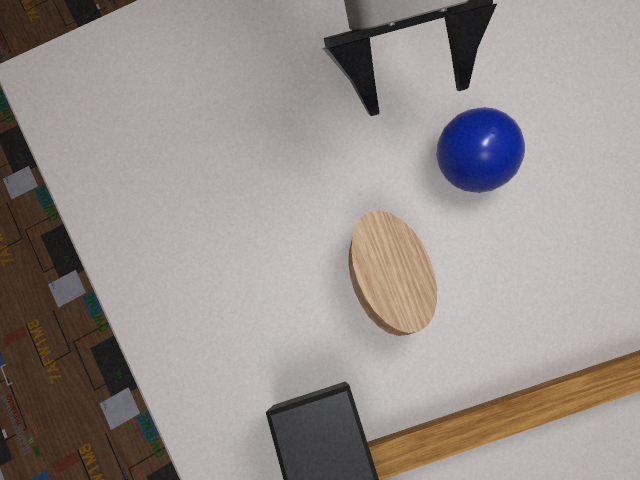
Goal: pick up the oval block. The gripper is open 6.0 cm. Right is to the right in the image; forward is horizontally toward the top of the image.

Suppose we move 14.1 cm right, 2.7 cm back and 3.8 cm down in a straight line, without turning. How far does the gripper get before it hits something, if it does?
About 6.7 cm
